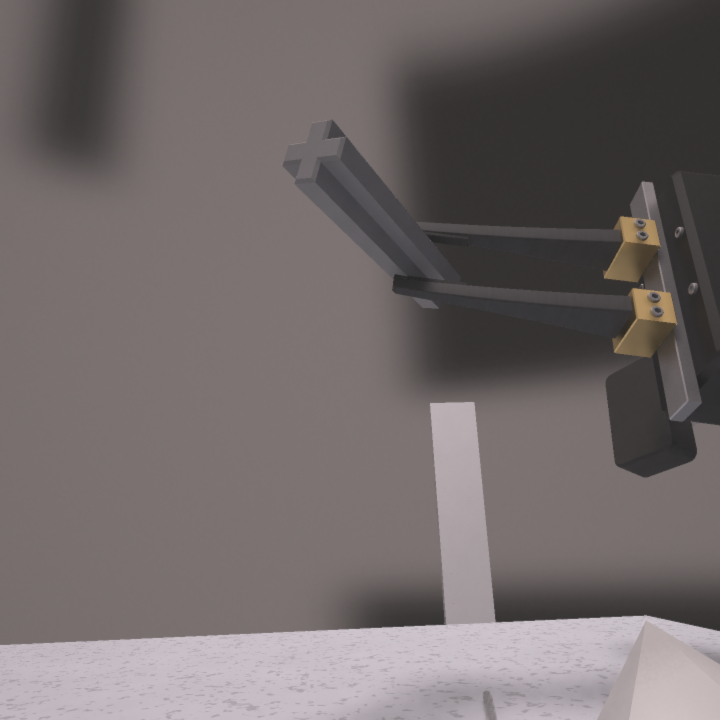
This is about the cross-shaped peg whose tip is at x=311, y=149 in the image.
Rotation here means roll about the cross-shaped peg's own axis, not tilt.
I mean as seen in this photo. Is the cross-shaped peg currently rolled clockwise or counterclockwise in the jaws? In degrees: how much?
clockwise, 15 degrees
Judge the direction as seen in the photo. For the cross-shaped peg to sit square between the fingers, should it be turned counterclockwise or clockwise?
counterclockwise
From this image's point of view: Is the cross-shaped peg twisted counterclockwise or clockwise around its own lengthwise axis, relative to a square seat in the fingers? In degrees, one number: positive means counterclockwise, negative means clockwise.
-15
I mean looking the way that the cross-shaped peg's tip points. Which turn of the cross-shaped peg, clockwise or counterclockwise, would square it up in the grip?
clockwise
